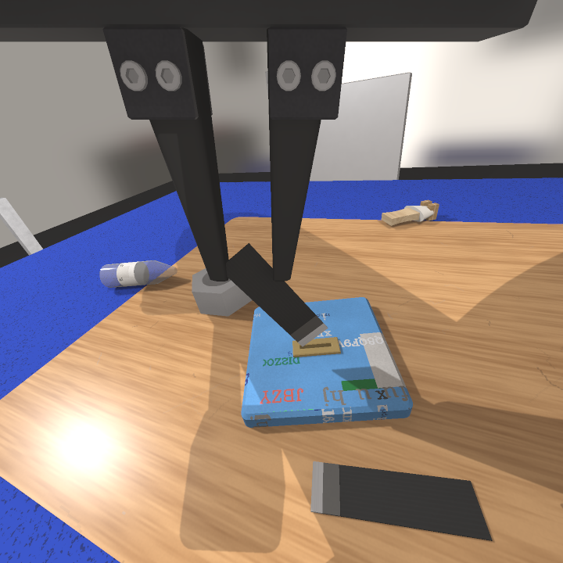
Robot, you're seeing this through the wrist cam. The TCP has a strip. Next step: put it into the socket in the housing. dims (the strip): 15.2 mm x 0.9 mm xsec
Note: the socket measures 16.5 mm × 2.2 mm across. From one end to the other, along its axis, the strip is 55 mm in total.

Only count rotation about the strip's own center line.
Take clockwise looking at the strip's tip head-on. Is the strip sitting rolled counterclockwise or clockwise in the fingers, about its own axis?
Clockwise

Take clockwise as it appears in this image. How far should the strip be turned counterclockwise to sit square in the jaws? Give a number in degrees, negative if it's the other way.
-12.8
